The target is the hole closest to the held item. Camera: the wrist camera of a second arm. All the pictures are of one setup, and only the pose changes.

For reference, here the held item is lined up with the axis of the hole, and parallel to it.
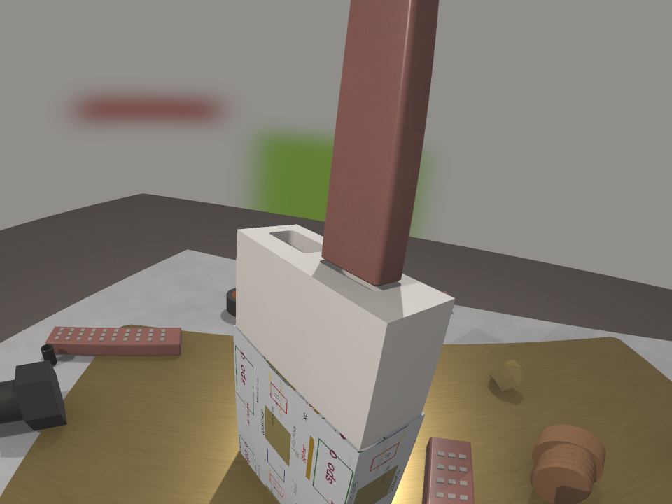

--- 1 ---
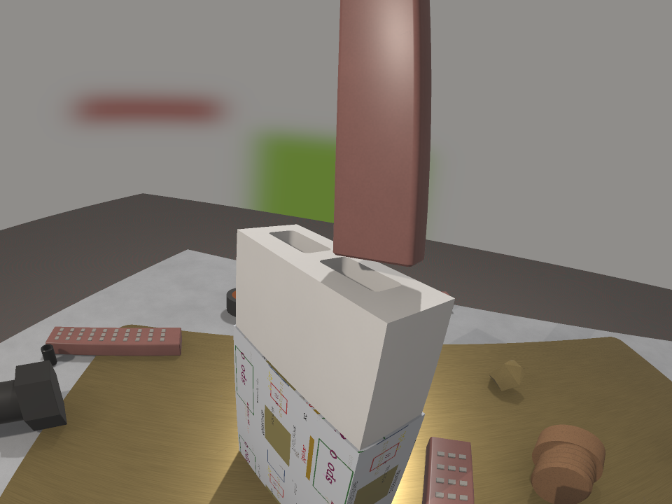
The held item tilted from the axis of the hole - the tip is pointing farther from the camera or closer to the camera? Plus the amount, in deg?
6° closer
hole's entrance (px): (358, 272)
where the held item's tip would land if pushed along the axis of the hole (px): (375, 276)
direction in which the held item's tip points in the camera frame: [-0.03, 0.98, 0.20]

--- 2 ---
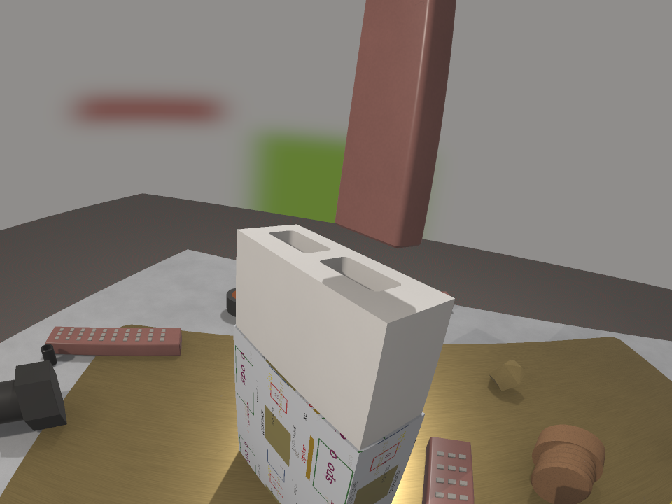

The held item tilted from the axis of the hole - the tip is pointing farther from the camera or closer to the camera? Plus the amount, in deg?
2° closer
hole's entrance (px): (358, 272)
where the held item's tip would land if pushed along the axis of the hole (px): (369, 277)
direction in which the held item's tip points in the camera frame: [-0.13, 0.95, 0.28]

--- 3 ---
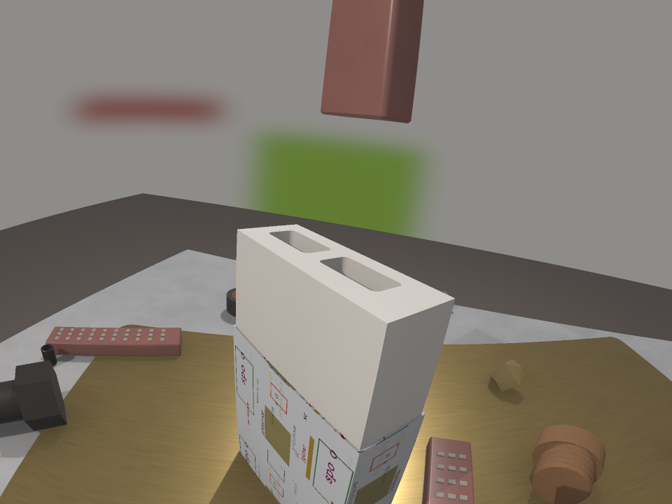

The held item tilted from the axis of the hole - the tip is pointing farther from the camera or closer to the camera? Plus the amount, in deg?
2° farther
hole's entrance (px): (358, 272)
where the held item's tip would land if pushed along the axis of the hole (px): (343, 274)
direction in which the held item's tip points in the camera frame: [-0.10, 0.93, 0.34]

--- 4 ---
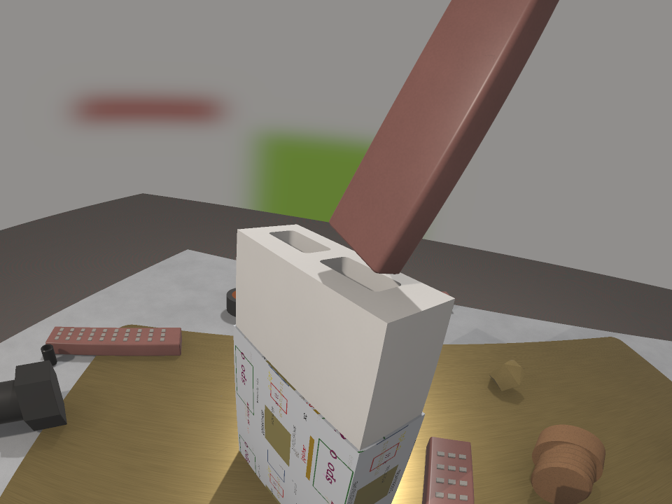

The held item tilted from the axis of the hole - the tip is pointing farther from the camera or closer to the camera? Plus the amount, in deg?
5° farther
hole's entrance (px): (358, 272)
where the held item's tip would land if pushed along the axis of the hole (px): (358, 272)
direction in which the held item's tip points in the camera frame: [-0.45, 0.80, 0.39]

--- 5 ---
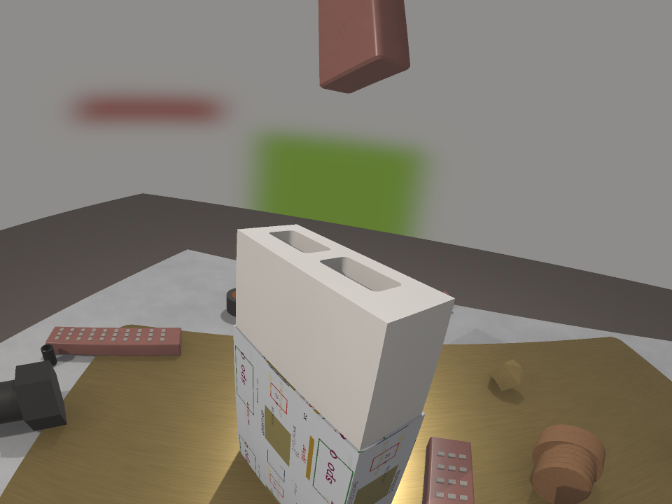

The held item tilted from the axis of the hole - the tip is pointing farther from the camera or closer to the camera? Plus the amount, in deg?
12° closer
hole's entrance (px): (358, 272)
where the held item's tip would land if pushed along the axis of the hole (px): (338, 277)
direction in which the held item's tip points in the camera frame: [0.02, 1.00, 0.10]

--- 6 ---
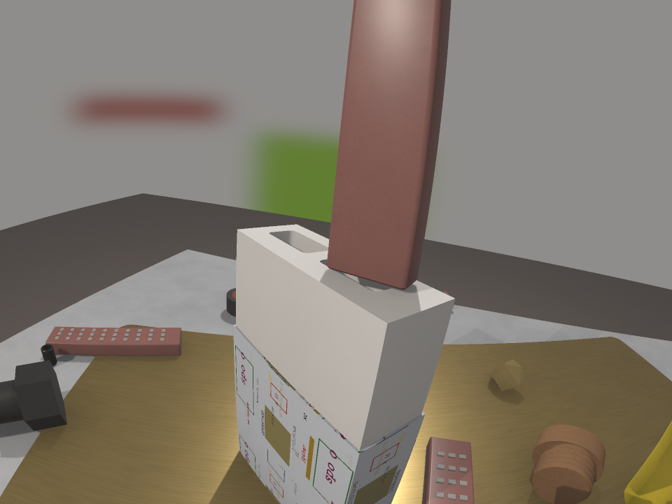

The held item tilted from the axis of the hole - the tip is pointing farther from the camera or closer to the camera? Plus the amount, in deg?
1° closer
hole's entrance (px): (358, 272)
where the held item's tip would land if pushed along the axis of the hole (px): (370, 277)
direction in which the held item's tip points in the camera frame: [-0.10, 0.95, 0.29]

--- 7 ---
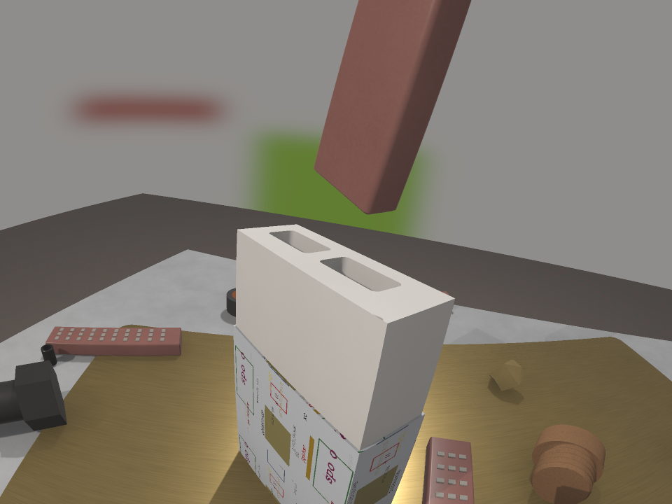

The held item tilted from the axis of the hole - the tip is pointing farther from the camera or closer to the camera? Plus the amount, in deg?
17° farther
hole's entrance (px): (358, 272)
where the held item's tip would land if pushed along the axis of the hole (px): (341, 275)
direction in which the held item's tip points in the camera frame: [-0.25, 0.78, 0.57]
